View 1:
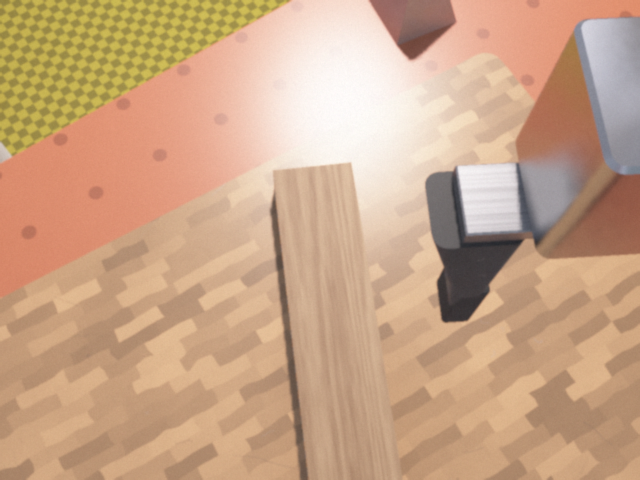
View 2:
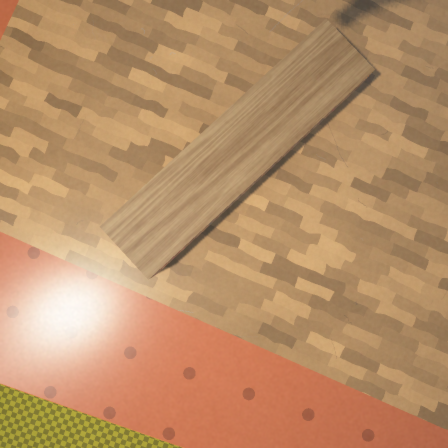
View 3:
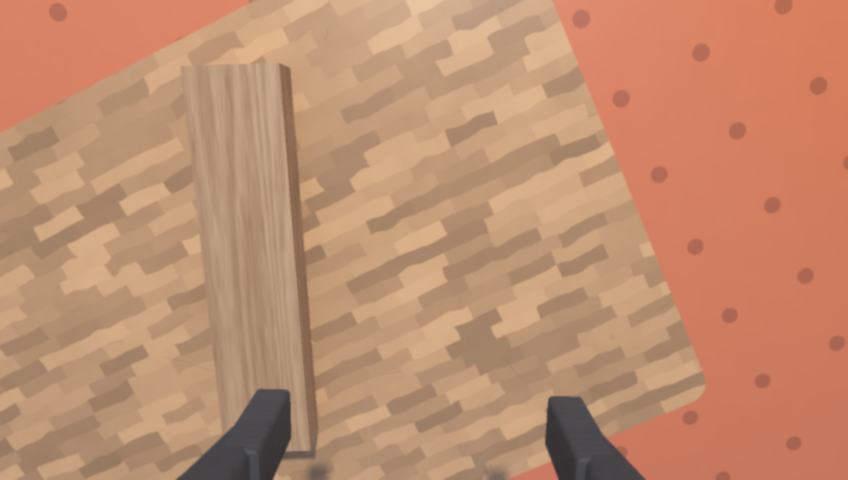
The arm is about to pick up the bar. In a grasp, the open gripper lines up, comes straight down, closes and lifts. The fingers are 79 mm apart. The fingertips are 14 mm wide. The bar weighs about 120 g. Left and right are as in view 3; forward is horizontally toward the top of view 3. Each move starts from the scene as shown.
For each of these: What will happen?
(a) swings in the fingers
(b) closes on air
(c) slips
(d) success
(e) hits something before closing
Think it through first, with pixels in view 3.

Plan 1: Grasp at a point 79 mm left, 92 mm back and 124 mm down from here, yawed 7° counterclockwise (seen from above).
Open fingertips: (210, 462) and (350, 449)
Their height above the table: 3 mm
Way in: clear.
Between the pads: nothing. They close 6 mm to the side of it.
Answer: b

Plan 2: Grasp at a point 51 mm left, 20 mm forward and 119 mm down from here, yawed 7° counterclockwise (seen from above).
Open fingertips: (244, 272) and (397, 258)
Their height above the table: 8 mm
Way in: a finger hits the bar at (230, 263).
Answer: e
